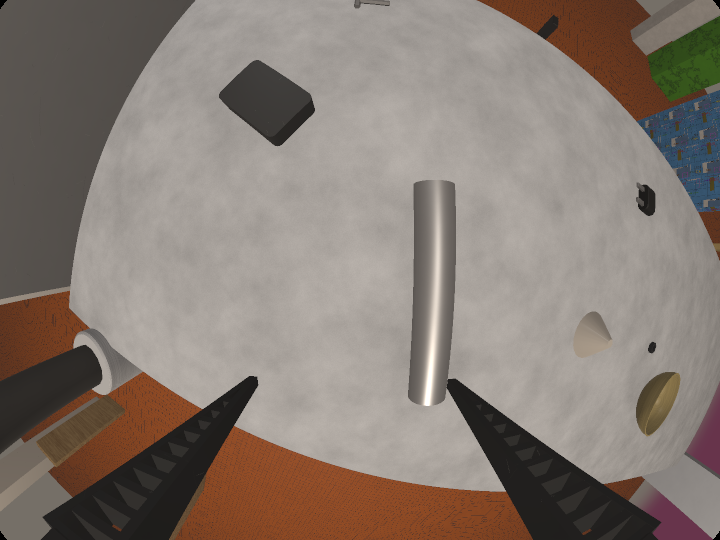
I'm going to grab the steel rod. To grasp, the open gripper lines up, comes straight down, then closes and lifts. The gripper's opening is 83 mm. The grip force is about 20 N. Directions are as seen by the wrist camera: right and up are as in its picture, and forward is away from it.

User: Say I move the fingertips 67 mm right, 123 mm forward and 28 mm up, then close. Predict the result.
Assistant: It's held firmly, and lifts cleanly.

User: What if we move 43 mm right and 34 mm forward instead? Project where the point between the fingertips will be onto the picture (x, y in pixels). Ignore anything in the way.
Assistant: (432, 359)

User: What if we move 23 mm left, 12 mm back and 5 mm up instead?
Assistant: (291, 385)
